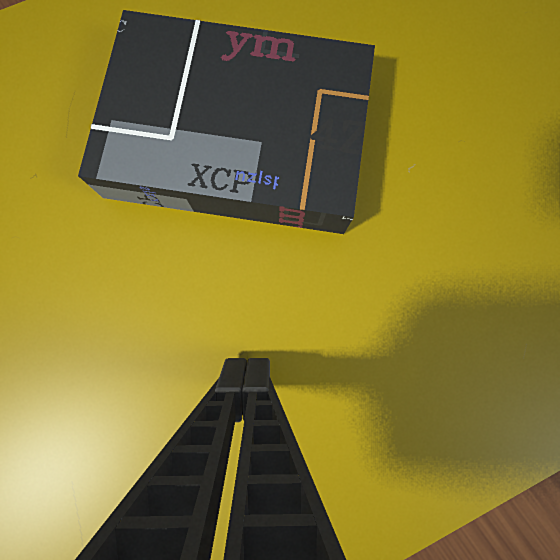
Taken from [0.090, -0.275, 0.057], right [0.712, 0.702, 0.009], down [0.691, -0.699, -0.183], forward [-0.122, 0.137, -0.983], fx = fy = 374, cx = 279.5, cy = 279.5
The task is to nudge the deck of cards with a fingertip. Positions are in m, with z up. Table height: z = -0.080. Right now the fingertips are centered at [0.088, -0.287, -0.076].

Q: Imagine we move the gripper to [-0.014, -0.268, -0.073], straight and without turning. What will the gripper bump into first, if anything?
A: The deck of cards

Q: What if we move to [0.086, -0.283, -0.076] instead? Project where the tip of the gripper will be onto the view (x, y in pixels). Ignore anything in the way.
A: [253, 358]
